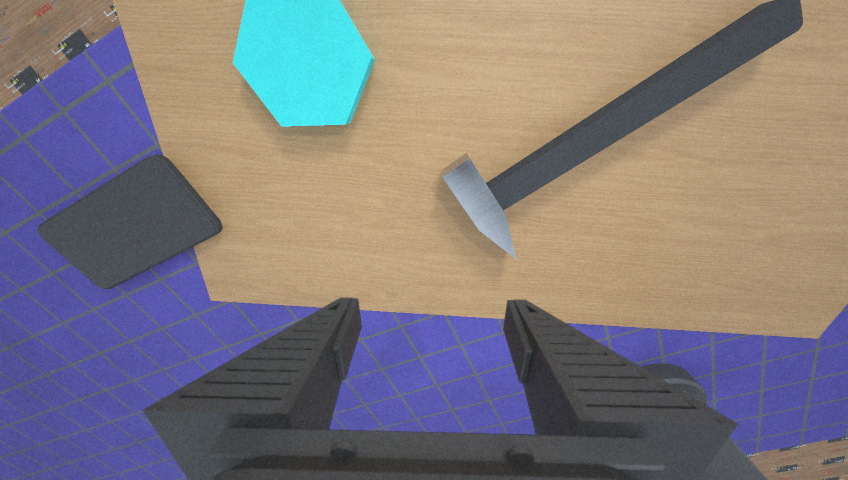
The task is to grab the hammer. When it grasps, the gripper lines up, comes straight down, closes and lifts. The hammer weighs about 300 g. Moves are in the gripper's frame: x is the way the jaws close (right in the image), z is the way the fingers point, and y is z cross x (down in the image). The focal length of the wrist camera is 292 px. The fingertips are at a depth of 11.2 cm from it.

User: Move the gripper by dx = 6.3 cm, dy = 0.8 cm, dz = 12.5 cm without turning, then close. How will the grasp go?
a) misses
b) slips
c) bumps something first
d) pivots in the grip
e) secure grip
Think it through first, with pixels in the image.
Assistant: Open fingertips: (477, 215) and (549, 215)
Their height above the table: 0.8 cm
Way in: a finger hits the hammer at (478, 213).
Answer: c

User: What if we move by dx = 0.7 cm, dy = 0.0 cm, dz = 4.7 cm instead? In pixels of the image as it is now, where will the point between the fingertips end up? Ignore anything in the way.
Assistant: (444, 255)

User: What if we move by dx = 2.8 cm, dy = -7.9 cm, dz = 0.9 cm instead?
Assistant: (528, 79)

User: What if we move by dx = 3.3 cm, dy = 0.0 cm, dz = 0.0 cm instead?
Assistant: (518, 314)
